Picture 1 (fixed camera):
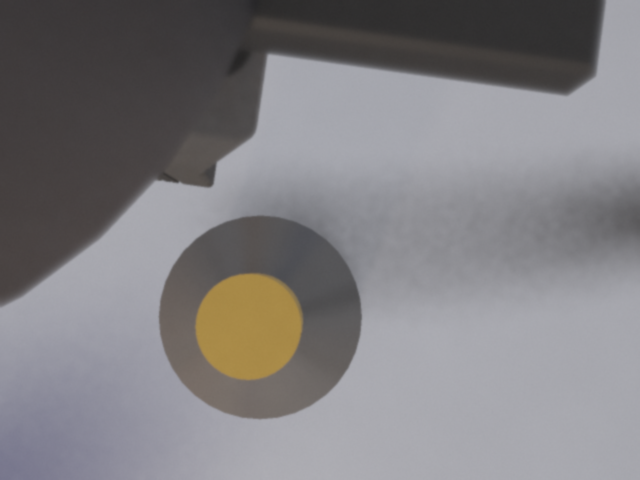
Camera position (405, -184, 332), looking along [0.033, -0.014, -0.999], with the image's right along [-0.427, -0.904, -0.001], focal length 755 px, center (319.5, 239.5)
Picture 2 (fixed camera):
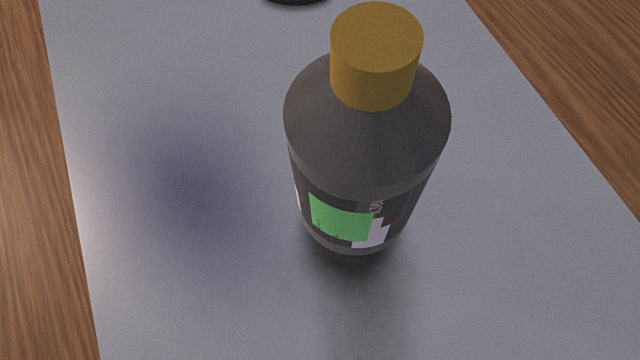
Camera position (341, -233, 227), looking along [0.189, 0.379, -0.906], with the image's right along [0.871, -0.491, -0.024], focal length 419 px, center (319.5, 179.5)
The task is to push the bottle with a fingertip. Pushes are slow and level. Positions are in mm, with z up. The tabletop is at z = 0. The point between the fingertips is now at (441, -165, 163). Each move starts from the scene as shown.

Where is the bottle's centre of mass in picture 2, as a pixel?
(360, 157)

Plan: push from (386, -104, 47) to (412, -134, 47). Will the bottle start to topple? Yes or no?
No

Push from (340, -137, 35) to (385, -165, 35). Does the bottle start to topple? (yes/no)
no

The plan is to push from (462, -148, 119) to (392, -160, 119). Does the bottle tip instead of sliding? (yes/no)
yes

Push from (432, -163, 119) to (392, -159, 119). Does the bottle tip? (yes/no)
yes

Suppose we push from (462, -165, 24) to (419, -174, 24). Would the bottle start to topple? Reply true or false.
false
